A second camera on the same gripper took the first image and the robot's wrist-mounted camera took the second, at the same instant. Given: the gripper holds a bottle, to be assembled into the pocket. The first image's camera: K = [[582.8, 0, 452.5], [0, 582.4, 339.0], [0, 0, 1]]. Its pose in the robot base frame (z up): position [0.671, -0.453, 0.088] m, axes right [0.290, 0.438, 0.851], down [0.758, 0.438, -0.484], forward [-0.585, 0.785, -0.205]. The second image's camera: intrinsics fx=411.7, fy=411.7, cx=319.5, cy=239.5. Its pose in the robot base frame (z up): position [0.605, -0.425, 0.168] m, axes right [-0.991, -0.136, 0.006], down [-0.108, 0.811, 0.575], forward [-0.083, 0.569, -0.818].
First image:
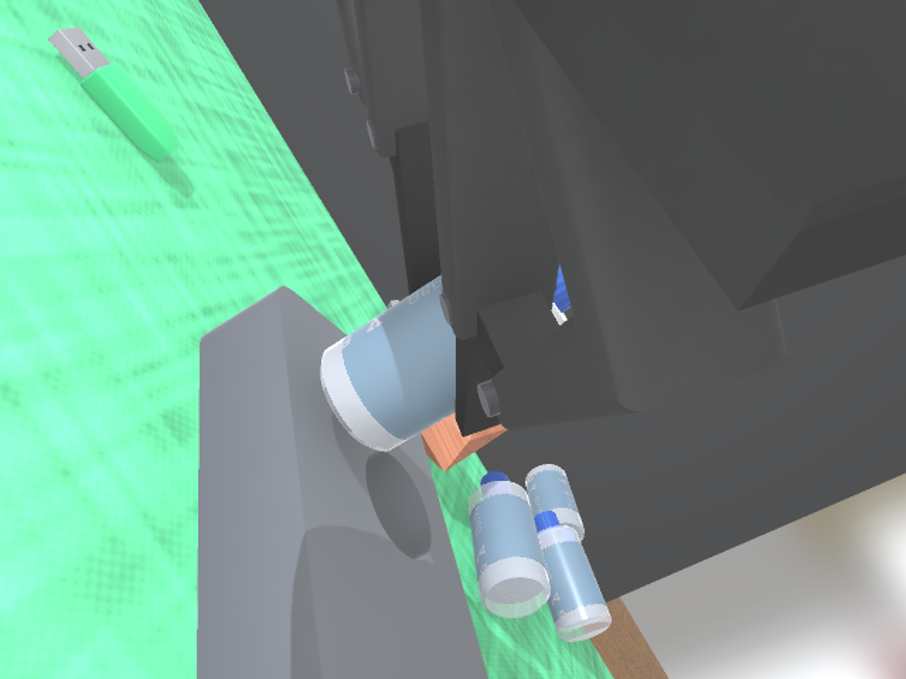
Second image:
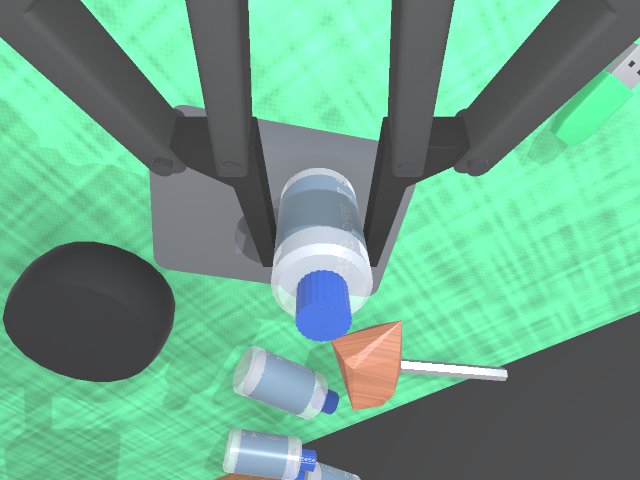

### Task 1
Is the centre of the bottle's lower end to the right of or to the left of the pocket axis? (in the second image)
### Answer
Right
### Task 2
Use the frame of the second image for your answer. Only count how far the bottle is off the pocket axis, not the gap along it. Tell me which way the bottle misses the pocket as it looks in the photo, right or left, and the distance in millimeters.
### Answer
Right, 17.6 millimeters
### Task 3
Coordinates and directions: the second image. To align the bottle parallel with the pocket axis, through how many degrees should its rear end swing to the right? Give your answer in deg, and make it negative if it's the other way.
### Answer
-1
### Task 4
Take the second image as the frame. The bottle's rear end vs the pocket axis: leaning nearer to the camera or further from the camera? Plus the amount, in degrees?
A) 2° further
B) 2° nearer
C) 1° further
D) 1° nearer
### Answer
B
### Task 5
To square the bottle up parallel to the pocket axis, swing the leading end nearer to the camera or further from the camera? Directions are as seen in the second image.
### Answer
Nearer
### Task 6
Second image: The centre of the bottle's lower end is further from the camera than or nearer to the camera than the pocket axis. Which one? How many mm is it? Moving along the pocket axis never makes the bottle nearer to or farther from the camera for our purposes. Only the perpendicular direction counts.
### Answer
23.8 mm nearer
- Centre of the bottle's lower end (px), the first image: (354, 402)
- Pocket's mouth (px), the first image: (399, 502)
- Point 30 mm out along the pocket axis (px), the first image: (502, 450)
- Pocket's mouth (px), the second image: (270, 237)
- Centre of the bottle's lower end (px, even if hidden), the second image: (318, 200)
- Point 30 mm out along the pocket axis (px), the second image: (262, 285)
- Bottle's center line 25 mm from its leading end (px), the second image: (319, 236)
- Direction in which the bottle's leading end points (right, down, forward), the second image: [-0.03, -0.55, 0.83]
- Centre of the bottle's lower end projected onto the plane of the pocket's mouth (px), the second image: (318, 191)
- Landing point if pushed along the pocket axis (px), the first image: (331, 414)
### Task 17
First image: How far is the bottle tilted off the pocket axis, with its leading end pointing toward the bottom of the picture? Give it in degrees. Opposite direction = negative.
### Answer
2
